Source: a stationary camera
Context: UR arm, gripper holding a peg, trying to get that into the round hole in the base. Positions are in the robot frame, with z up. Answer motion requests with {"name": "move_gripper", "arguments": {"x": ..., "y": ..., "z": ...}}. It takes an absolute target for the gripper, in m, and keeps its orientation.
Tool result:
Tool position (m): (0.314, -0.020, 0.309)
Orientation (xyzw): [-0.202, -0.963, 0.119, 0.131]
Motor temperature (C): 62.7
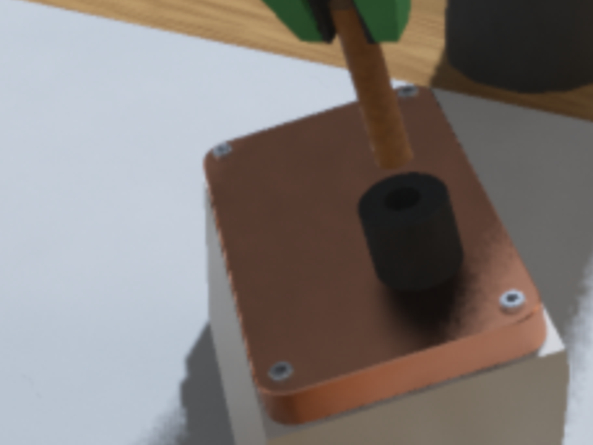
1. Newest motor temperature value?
62.7 C
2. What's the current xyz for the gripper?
(0.314, -0.020, 0.309)
